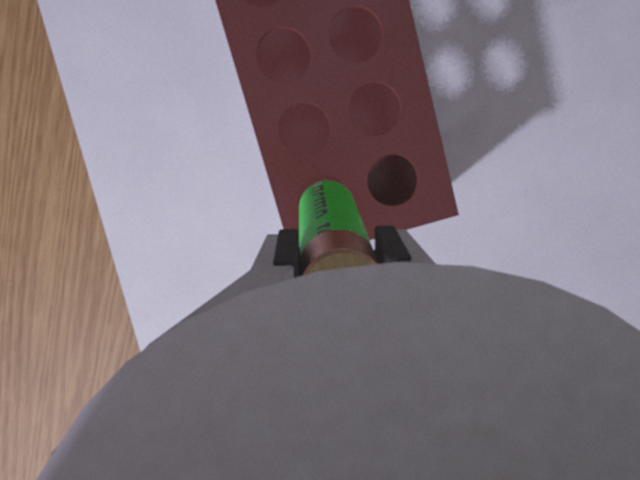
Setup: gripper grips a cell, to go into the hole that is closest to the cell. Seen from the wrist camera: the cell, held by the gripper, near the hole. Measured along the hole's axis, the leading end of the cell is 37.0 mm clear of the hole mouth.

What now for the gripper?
Tilt the cell's tail end 11 deg up in the image, pivoting on its leading end. Then slide it straight in.
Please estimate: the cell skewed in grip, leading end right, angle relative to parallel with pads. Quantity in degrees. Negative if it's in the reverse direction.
-1
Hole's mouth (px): (323, 199)
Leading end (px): (327, 207)
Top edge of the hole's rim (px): (323, 174)
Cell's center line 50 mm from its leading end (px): (336, 257)
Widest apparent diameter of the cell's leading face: 55 px
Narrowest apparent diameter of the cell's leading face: 52 px
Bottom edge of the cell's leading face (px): (326, 233)
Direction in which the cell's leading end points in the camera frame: [-0.04, -0.35, 0.94]
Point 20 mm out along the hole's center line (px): (325, 204)
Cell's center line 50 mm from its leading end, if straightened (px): (334, 225)
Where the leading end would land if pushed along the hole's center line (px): (323, 199)
